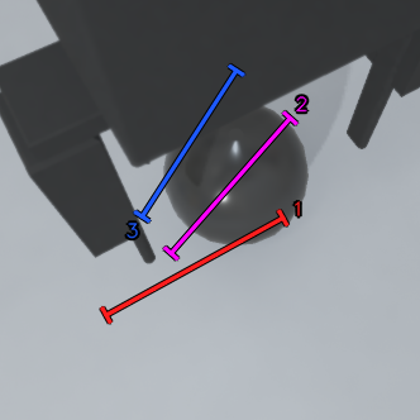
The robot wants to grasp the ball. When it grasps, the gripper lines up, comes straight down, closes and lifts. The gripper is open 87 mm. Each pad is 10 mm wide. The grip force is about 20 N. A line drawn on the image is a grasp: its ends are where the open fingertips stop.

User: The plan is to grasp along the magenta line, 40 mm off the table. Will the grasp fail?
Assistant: No.
